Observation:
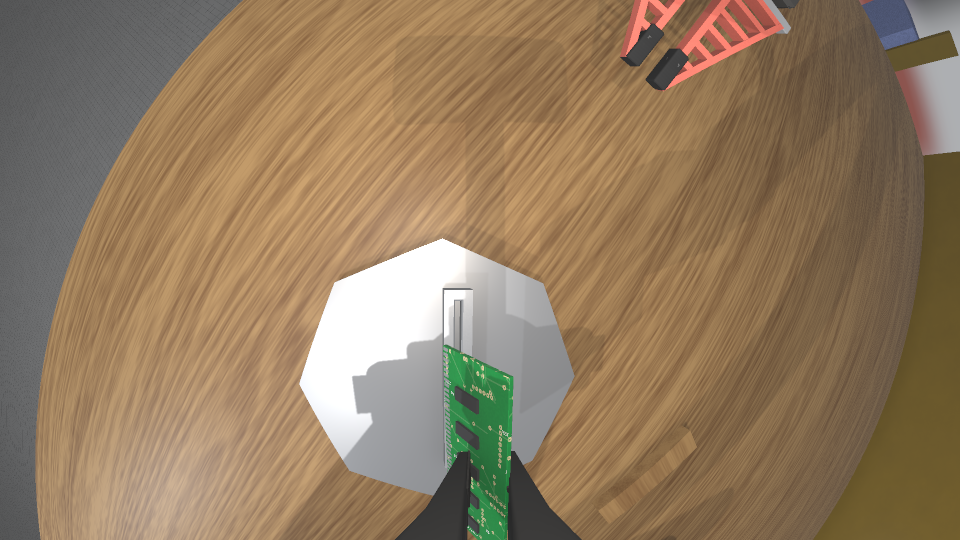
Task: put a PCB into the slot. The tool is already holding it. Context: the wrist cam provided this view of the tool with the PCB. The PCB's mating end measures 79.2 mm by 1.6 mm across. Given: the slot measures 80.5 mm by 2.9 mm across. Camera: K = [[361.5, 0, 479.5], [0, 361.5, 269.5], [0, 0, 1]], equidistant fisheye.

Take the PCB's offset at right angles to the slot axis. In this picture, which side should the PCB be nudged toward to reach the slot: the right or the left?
It should be nudged toward the right.

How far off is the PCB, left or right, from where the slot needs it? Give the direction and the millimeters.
10.8 mm left

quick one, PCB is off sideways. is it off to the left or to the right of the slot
to the left

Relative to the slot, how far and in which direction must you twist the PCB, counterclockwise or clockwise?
Twist it 2° clockwise.

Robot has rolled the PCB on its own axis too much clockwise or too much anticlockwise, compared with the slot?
anticlockwise

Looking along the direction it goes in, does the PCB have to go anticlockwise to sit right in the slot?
No

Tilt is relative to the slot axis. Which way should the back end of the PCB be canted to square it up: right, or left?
It should be canted left.

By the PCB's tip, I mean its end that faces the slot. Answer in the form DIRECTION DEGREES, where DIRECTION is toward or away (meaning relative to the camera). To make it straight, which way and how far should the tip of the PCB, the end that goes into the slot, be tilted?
away 7

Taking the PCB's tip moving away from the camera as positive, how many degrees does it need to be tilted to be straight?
7°

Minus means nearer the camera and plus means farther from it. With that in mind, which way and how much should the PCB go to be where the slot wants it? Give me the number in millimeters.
-9.1 mm

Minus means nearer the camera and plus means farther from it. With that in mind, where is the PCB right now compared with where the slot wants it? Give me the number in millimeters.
+9.1 mm

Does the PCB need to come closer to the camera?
Yes.
